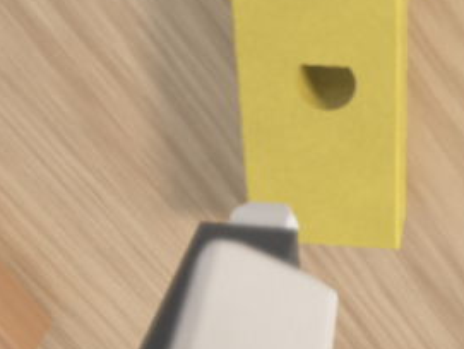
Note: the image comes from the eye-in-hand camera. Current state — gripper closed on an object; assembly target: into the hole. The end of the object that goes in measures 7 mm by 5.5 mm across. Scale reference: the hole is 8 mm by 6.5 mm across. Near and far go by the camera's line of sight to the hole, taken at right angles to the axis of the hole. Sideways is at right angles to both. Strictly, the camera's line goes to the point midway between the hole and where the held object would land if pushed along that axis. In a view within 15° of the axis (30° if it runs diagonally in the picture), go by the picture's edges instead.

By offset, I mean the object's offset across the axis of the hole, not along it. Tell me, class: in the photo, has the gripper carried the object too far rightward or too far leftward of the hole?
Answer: It has carried it too far leftward.
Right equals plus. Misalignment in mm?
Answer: -1 mm
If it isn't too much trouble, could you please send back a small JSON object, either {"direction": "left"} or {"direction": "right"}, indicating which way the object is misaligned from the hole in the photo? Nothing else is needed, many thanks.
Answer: {"direction": "left"}
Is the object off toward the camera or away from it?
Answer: away
